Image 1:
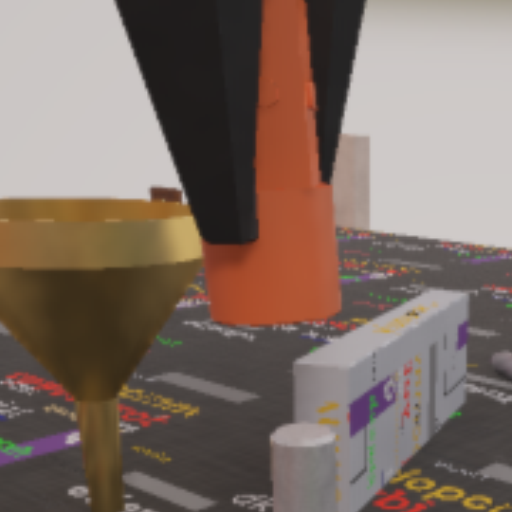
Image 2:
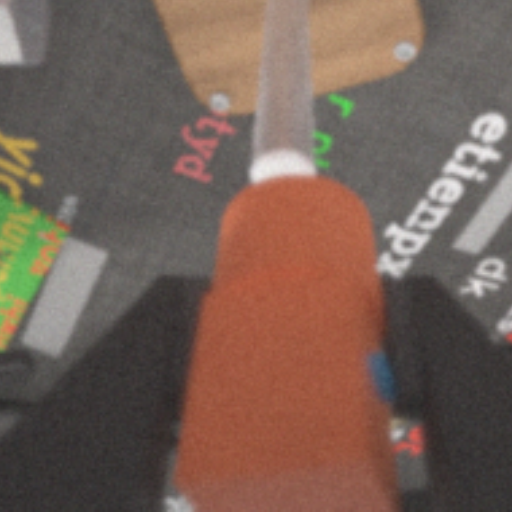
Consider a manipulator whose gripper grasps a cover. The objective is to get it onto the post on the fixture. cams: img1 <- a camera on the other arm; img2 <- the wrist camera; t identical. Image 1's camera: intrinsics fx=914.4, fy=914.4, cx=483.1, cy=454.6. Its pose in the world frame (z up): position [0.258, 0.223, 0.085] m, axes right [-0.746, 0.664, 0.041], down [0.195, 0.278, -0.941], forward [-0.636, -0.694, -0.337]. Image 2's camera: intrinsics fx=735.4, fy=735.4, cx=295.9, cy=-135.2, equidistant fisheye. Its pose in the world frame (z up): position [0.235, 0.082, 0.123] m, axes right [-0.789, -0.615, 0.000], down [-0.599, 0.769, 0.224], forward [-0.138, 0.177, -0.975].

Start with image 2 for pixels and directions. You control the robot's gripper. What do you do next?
Tilt the cover's rear end 4 degrees farther from the camera, pivoting on its leading end. Shift the cover 1.6 mm left and 3.6 mm farther from the camera. Then push it straight on.
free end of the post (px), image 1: [303, 431]
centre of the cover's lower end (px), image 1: [277, 314]
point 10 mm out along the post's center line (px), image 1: [301, 353]
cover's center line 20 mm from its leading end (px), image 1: [259, 141]
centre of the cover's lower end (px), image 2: [296, 232]
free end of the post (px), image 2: [283, 179]
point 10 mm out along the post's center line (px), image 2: [281, 231]
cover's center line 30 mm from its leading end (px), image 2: [295, 460]
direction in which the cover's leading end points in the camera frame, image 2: [0.00, -0.15, 0.99]
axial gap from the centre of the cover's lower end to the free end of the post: 14.2 mm
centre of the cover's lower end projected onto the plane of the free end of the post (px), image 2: [296, 156]
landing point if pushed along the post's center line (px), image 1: [281, 424]
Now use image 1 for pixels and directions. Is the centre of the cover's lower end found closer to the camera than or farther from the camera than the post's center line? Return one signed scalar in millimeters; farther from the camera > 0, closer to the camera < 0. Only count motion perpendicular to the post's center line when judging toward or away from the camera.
2.9
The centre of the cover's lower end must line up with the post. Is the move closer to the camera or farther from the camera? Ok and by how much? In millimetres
closer, 2.9 mm
